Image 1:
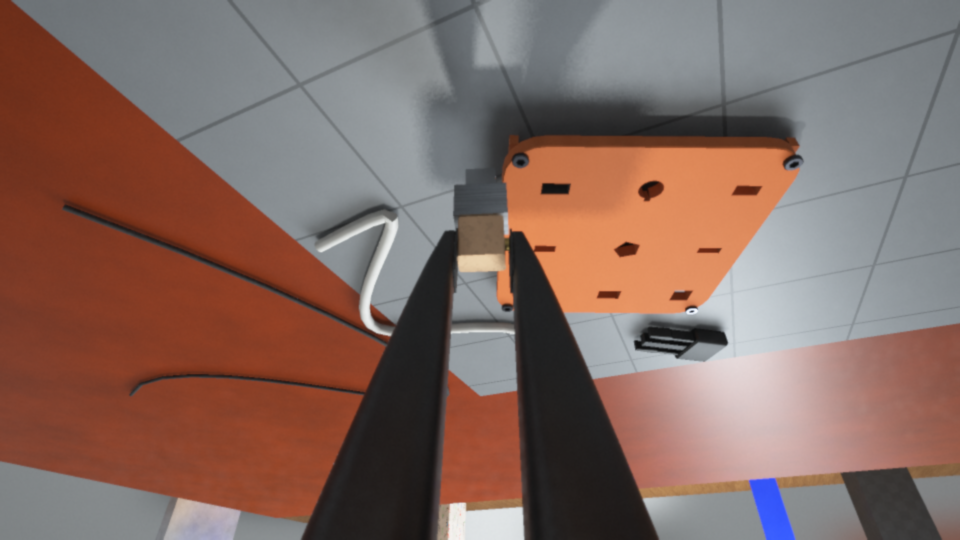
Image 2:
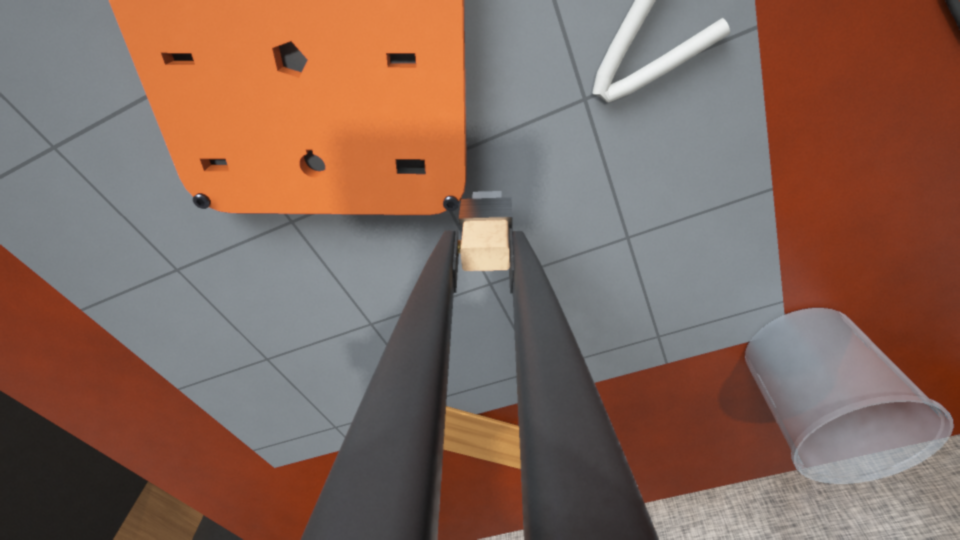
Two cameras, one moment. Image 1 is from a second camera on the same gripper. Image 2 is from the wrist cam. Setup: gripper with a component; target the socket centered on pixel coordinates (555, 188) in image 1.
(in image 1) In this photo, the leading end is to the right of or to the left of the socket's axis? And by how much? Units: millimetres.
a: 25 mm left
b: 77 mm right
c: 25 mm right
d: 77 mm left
a
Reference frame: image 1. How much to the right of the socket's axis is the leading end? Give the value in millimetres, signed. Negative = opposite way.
-25
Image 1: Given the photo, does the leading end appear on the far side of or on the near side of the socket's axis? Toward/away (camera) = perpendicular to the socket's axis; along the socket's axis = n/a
near side
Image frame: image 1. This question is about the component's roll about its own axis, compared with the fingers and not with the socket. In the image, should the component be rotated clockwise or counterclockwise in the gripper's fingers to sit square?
clockwise
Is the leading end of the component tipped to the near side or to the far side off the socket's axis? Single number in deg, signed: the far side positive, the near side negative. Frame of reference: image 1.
0
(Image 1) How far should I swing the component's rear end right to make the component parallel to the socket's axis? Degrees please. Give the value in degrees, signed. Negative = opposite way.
-1
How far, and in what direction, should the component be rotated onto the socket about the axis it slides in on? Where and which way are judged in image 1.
3 degrees clockwise
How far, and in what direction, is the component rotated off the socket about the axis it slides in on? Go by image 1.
3 degrees counterclockwise
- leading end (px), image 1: x=480, y=174
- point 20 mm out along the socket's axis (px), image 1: x=560, y=232
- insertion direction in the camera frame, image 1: [0.01, -0.81, 0.59]
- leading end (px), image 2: x=487, y=197
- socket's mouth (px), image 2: x=410, y=166
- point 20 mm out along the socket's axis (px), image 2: x=402, y=194
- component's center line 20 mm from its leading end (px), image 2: x=486, y=228
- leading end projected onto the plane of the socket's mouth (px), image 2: x=487, y=193
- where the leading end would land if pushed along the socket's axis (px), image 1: x=480, y=167
